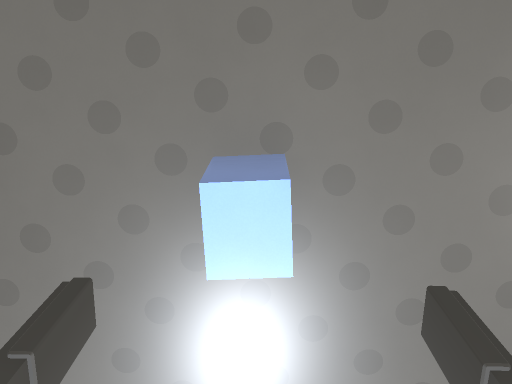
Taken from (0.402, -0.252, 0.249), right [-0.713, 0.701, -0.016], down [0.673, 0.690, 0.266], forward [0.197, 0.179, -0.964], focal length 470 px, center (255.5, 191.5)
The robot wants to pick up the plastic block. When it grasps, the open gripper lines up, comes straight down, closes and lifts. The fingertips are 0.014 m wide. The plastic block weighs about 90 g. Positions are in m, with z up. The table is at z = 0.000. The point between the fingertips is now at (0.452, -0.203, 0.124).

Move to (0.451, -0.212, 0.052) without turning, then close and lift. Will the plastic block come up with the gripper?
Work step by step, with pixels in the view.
Open fingertips: (137, 207) and (357, 212)
Their height above the table: 0.052 m
Way in: clear.
The fingers overlap it by 0.005 m from their tips.
Width at the pads: 0.039 m
Once gripped, the pads press on it head-on.
Weight: about 90 g
Center of mass: (249, 211), 0.008 m horizontally from the middle of where it's gripped
The pads can hold that.
Answer: Yes.
